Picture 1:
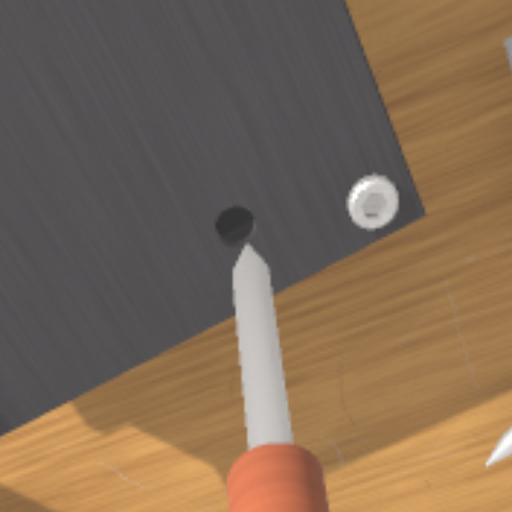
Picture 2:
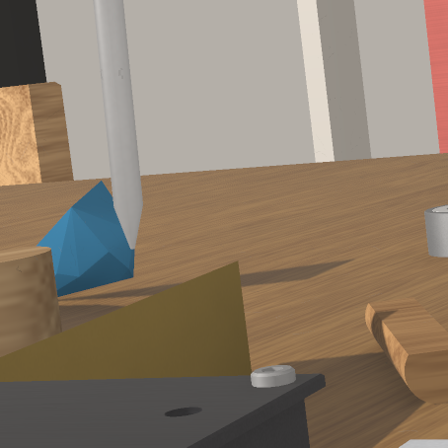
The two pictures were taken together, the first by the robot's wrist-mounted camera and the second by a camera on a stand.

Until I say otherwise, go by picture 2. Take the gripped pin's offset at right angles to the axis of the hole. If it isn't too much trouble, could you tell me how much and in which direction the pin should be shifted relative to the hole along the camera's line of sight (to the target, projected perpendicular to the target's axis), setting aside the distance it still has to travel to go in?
5.7 mm toward the camera
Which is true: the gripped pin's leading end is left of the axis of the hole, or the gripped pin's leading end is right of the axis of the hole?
Left
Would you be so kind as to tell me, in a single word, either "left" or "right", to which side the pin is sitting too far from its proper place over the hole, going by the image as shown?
left
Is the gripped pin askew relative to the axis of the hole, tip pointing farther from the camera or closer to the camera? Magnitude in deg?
4.7° farther
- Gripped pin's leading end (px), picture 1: (247, 246)
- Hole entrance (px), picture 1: (235, 227)
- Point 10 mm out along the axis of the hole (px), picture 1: (241, 260)
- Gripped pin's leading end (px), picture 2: (132, 248)
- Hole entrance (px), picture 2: (183, 411)
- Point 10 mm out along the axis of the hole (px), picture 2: (174, 339)
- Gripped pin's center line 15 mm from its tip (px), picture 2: (121, 139)
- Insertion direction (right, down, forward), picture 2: [0.11, 0.99, 0.12]
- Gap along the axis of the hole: 22.3 mm
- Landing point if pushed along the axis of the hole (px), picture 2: (153, 407)
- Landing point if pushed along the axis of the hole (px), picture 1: (233, 171)
